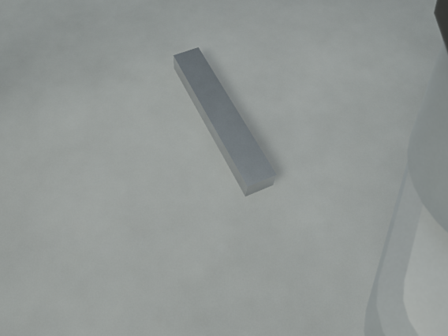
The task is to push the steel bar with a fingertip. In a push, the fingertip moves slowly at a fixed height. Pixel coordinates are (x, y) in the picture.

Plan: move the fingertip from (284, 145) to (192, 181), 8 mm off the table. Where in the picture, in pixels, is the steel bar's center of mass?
(220, 116)

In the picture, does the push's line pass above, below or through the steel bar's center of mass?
Below it

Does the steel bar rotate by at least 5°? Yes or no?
Yes
